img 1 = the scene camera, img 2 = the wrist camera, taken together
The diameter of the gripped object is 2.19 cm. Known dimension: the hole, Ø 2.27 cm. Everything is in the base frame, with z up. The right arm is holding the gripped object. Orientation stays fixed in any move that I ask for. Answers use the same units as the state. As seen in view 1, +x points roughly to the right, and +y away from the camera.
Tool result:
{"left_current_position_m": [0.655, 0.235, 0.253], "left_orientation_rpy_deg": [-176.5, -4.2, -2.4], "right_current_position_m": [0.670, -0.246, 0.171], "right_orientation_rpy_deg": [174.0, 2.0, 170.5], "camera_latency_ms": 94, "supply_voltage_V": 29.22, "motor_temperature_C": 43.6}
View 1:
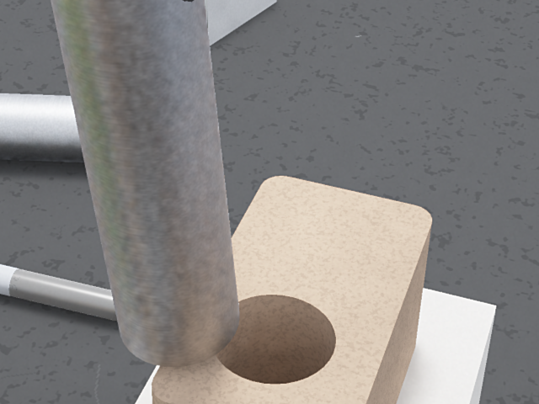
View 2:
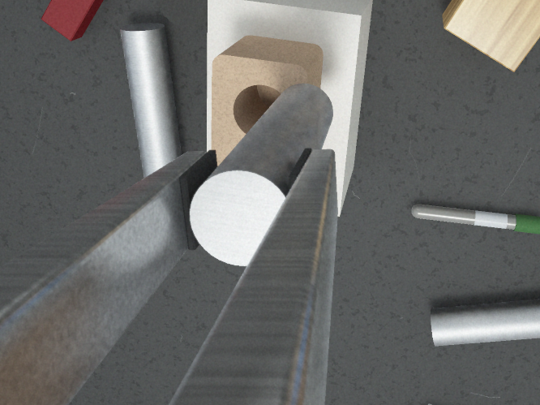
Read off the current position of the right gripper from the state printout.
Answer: [0.670, -0.246, 0.171]
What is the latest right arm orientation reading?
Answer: [174.0, 2.0, 170.5]
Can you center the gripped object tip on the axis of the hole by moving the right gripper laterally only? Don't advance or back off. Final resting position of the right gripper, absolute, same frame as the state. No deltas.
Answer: [0.687, -0.248, 0.171]
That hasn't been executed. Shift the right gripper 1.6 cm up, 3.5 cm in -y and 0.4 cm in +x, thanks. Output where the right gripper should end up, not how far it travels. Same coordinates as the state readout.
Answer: [0.674, -0.281, 0.187]
